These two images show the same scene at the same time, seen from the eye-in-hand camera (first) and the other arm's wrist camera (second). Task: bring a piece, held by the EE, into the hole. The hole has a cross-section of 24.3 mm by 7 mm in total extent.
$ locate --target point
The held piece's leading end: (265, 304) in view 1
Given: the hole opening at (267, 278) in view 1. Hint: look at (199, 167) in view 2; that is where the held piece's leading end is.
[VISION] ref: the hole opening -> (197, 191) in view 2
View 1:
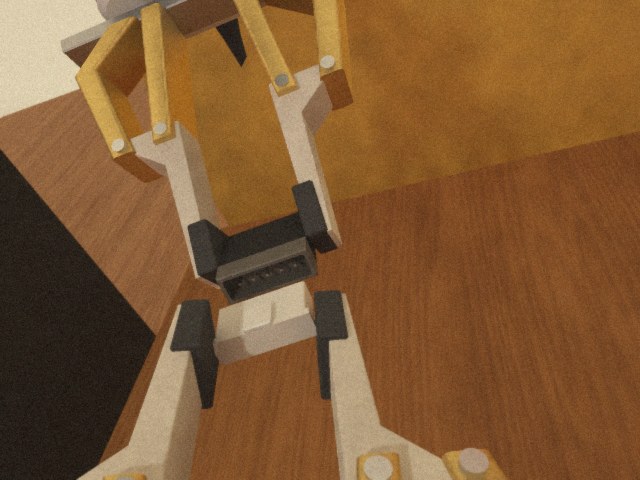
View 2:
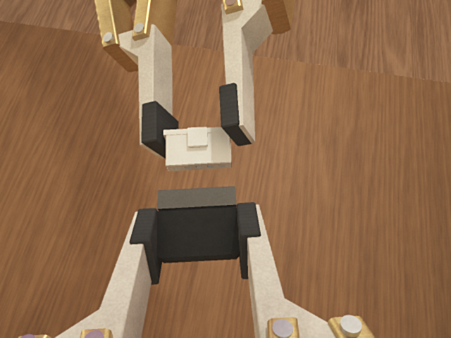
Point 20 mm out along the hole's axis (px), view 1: (265, 324)
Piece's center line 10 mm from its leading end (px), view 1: (264, 328)
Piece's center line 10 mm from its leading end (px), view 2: (198, 142)
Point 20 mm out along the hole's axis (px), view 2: (196, 140)
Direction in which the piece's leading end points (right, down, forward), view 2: [0.05, 0.94, -0.32]
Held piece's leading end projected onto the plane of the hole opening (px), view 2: (200, 192)
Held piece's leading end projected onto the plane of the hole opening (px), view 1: (266, 283)
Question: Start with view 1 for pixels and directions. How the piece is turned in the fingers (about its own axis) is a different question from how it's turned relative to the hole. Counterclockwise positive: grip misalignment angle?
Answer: +18°
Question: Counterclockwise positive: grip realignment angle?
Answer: -18°
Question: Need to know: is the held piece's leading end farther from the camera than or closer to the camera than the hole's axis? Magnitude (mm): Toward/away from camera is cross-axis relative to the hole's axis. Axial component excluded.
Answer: Farther, 1.7 mm
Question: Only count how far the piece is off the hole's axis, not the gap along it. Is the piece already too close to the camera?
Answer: No
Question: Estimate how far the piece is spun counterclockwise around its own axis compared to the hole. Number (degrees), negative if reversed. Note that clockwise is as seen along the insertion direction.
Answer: 0
